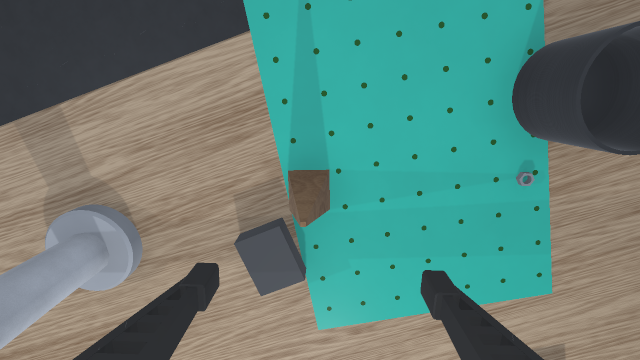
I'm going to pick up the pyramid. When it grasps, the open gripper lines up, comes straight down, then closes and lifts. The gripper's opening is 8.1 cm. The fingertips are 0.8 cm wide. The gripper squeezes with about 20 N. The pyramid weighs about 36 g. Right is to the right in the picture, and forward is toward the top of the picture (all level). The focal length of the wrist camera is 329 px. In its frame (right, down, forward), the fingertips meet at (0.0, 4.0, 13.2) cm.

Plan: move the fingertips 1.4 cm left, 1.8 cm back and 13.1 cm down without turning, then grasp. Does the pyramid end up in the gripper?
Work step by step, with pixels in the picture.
Open fingertips: (254, 209) and (355, 212)
Their height above the table: 7.1 cm
Way in: clear.
The fingers overlap it by 2.2 cm from their tips.
Width at the pads: 1.2 cm
Once gripped, the pads press on it about 10° from head-on.
Weight: about 36 g
Center of mass: (307, 197), 0.3 cm horizontally from the middle of where it's gripped
The pads can hold that.
Answer: Yes.

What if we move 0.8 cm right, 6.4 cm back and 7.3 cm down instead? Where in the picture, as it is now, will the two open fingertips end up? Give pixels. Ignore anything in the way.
(273, 304) and (395, 309)

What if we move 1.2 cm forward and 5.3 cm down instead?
(247, 204) and (395, 209)

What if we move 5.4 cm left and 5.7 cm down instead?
(156, 222) and (298, 227)

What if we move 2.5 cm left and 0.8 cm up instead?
(149, 284) and (361, 291)

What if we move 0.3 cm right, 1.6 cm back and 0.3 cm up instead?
(228, 314) and (427, 321)

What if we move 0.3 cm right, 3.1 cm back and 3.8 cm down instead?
(251, 289) and (402, 294)

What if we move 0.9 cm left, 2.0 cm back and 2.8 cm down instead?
(221, 281) and (382, 287)
